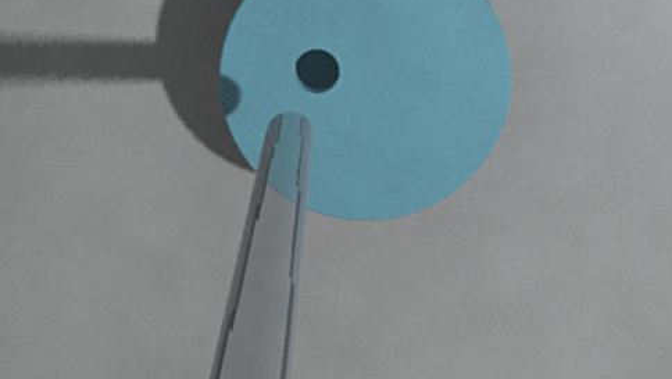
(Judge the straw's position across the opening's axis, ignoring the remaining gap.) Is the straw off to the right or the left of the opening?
It's off to the left.
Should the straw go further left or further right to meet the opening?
right
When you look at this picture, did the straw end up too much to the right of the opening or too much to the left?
left
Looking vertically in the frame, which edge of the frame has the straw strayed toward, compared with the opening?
The bottom edge
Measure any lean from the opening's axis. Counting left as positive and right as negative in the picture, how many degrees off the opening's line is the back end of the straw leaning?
-2°
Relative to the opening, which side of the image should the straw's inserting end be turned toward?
Right
